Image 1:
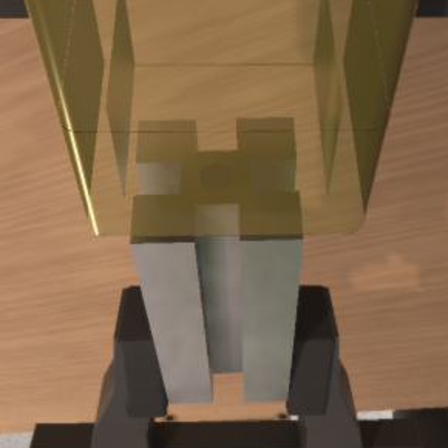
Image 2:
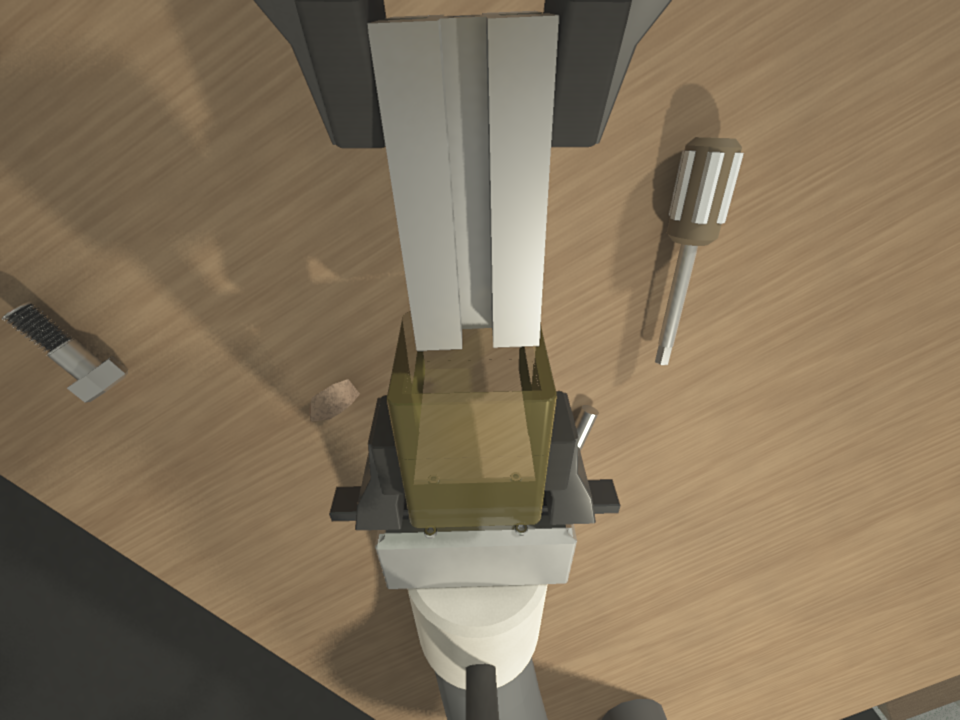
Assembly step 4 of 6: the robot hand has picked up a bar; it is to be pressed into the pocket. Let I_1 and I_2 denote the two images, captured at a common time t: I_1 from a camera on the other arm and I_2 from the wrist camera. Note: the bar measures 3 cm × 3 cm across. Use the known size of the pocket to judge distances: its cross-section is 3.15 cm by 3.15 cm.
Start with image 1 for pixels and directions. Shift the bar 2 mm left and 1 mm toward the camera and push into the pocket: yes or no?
No. That move goes the wrong way. Shift the bar 2 mm right and 1 mm toward the camera. Then guide it straight in.
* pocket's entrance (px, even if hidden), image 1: (225, 136)
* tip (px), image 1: (216, 176)
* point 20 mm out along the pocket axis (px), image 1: (226, 215)
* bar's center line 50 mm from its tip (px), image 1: (225, 321)
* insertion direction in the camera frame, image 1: [0.02, -0.49, -0.87]
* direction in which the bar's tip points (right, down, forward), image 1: [-0.01, -0.49, -0.87]
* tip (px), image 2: (476, 314)
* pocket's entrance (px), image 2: (471, 349)
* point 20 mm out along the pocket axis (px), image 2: (469, 287)
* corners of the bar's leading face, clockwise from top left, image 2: (425, 289), (525, 284), (538, 345), (416, 350)
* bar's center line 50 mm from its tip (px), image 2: (467, 106)
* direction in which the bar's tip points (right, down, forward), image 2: [0.03, 0.78, 0.63]
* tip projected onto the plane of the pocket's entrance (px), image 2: (477, 346)
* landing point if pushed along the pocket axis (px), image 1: (214, 130)
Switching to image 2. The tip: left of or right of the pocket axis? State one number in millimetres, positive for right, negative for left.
+2
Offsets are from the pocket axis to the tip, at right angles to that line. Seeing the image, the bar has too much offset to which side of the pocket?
The right
